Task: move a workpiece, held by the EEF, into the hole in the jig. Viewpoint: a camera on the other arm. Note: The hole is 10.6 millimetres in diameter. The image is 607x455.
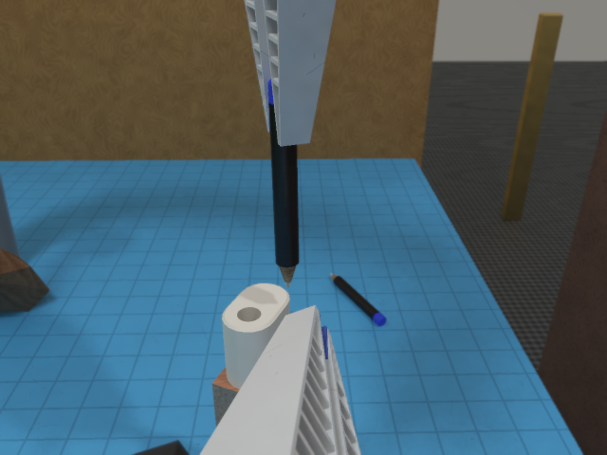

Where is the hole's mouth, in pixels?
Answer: (249, 314)
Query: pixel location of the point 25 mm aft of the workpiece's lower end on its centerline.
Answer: (286, 237)
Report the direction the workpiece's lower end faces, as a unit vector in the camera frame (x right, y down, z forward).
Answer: [0.01, 0.88, 0.47]
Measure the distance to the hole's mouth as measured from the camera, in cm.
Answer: 24.7 cm
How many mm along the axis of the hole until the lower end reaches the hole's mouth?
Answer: 11 mm
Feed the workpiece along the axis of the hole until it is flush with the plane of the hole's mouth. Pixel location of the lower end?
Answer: (288, 308)
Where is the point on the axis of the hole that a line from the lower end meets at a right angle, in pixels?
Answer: (248, 293)
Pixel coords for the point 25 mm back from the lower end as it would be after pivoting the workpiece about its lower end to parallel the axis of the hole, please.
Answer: (287, 237)
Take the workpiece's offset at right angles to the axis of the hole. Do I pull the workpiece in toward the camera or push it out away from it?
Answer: Pull it in toward the camera, 3 mm.
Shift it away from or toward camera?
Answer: Toward
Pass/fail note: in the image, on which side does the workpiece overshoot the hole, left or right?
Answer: Right
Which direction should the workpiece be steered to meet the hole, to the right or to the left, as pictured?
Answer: It should be steered to the left.
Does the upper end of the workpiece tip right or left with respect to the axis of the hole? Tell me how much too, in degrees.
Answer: 1° left
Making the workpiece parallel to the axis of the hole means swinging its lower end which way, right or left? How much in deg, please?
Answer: 1° left
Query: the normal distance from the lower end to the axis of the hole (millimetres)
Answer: 18
